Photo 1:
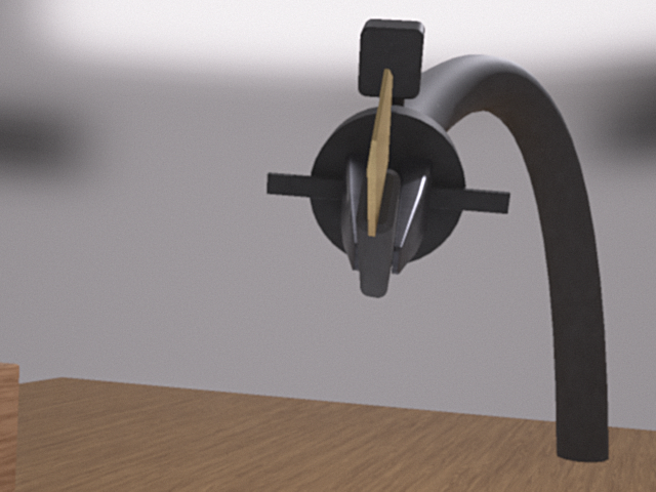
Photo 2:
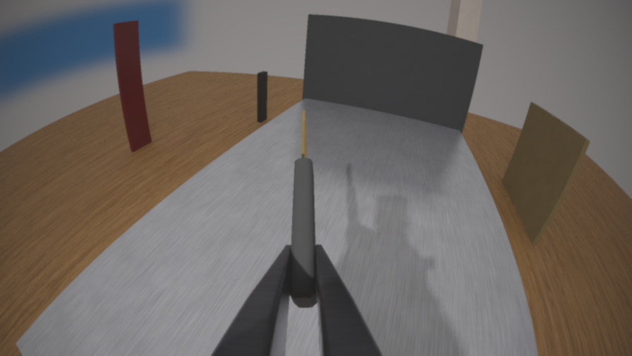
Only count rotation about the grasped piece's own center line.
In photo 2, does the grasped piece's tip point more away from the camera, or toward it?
Away

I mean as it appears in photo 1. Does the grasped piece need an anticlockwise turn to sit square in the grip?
Yes

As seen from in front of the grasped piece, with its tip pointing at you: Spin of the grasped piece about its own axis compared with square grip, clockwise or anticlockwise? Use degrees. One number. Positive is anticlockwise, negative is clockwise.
-4

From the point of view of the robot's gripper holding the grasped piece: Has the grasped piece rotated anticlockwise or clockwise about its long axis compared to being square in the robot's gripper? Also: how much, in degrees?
Anticlockwise, 4°
